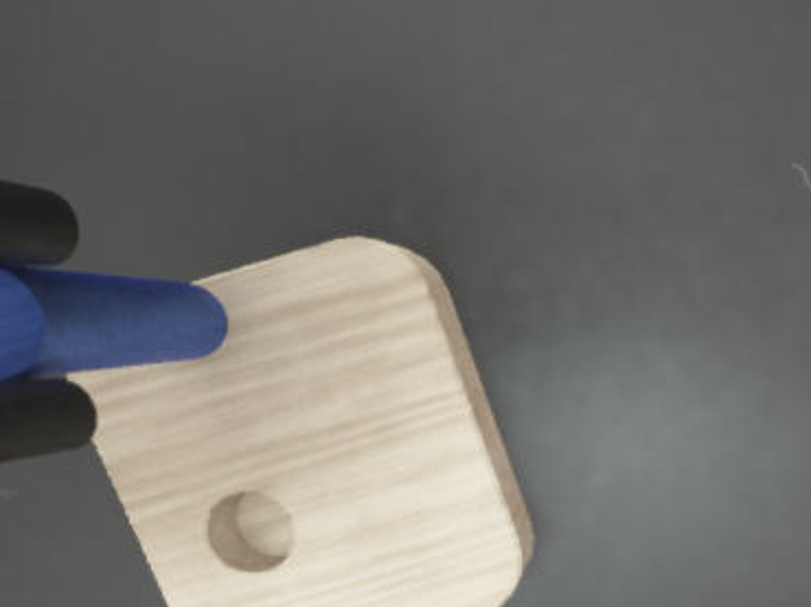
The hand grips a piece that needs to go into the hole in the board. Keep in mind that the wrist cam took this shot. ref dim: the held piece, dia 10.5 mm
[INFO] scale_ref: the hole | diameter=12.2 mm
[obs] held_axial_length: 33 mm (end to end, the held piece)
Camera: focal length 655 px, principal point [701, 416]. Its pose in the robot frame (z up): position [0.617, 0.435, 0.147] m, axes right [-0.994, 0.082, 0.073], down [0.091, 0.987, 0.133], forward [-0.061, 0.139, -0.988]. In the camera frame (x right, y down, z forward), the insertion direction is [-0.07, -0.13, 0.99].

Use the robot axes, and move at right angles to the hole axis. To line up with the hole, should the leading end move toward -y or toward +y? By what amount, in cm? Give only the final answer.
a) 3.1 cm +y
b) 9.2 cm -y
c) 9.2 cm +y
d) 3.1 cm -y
a

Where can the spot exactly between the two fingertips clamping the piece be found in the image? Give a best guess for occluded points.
[50, 322]

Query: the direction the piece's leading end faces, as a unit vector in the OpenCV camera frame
[-0.20, -0.14, 0.97]

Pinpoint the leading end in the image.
[184, 321]

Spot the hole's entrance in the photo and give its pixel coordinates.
[249, 533]

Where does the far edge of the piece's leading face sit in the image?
[142, 330]

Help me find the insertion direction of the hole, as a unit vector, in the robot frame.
[0.00, 0.00, -1.00]

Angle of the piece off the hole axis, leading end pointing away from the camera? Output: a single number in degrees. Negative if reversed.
7

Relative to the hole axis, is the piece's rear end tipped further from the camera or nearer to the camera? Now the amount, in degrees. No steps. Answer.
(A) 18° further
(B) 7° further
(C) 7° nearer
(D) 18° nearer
C

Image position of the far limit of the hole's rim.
[207, 543]

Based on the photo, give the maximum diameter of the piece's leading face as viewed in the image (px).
89 px

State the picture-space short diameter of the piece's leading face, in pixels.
76 px

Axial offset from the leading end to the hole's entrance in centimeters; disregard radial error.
0.2 cm

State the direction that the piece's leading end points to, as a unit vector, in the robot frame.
[0.13, -0.02, -0.99]

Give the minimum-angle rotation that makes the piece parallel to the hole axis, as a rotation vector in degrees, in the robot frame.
[1, 8, 0]
